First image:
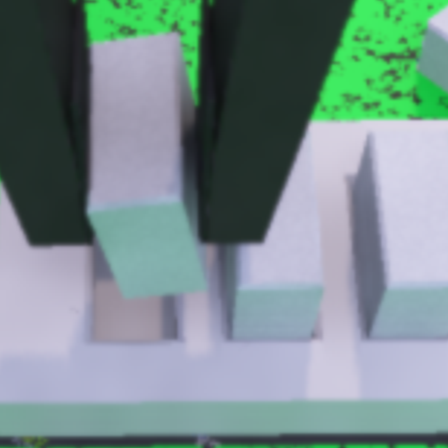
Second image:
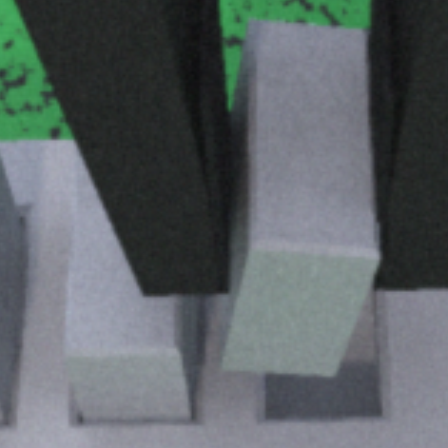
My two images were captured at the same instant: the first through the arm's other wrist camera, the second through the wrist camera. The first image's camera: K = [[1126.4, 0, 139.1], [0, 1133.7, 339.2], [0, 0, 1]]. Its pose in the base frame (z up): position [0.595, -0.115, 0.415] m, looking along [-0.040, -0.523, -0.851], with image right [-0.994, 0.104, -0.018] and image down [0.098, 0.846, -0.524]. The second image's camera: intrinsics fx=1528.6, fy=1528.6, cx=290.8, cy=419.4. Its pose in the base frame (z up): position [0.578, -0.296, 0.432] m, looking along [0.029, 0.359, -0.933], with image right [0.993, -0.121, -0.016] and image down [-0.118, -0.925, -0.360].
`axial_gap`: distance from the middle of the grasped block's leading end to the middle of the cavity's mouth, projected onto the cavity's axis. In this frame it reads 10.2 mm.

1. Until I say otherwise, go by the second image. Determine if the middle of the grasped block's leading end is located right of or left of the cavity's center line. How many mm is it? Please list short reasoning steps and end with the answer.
Leading end at x=275, y=267, cavity at x=320, y=305
Gap along the axis ≈ 10.2 mm
Pushed straight in, it lands at x=277, y=313
Its miss has a component of 42.9 px left
Scale that way ≈ 8.55 px/mm
Offset = 42.9 / 8.55 = 5.0 mm
=> Left, 5.0 mm
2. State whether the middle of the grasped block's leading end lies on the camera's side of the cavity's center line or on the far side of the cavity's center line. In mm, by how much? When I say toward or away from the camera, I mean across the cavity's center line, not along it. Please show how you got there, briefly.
The second image: leading end at x=275, y=267, cavity at x=320, y=305
The first image: leading end at x=165, y=216, cavity at x=133, y=257
Let g be the gap along the axis, d the offset away from the second image's camera, and s the offset to the right in the second image
s ≈ -5.0 mm
In the second image it looks 4.2 mm out along the axis: 0.51 g + 0.86 d + 0.02 s = 4.2
In the first image it looks 5.9 mm out along the axis: 0.51 g - 0.86 d + 0.03 s = 5.9
Solving: g = 10.1 mm, d = -1.0 mm
=> Camera's side, 1.0 mm
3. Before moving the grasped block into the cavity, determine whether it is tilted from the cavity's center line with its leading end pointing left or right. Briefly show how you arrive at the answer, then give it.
Leading end at x=275, y=267
20 mm back along its center line: x=304, y=160
If it were straight, that would be at x=270, y=159
The difference has a component of 34.8 px right
At about 10.08 px/mm, that's 34.8 / 10.08 = 3.5 mm
Its tail end leans asin(3.5 / 20) = 10° that way, so its leading end points left
=> Left
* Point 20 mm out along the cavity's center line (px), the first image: x=130, y=185
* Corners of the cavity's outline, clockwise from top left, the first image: x=93, y=183, x=174, y=182, x=177, y=337, x=90, y=338
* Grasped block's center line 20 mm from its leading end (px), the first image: x=140, y=138
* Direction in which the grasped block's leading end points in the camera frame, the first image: [0.19, 0.43, 0.88]
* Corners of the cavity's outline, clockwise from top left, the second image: x=262, y=206, x=372, y=203, x=382, y=412, x=264, y=415
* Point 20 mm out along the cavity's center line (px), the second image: x=320, y=208
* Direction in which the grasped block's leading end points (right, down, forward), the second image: [-0.16, 0.44, 0.88]
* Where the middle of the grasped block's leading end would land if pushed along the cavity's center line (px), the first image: x=165, y=251
